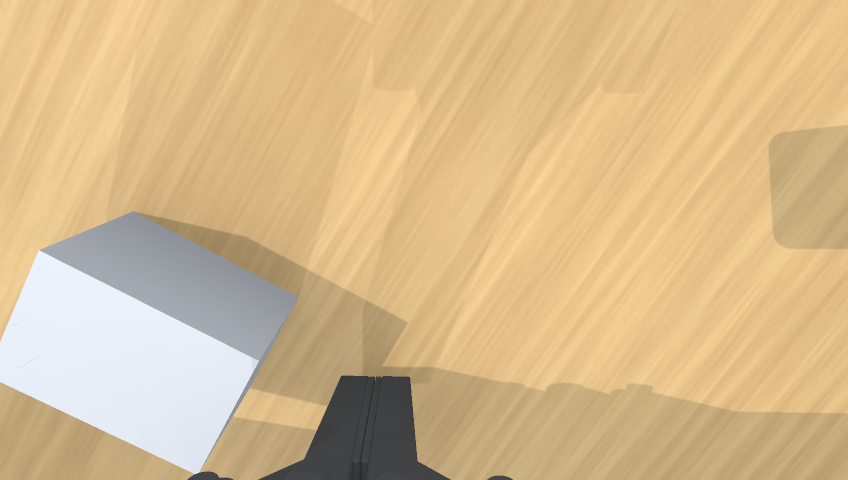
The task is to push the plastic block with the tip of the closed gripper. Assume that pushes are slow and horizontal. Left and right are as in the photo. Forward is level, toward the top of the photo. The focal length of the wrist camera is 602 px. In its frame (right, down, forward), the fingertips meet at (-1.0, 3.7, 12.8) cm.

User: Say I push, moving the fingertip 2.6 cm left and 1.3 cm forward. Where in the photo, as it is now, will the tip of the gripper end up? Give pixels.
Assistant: (247, 354)

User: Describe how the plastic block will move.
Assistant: It slides along with almost no turn.

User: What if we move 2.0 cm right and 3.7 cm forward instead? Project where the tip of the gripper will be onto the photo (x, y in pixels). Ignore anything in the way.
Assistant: (475, 244)
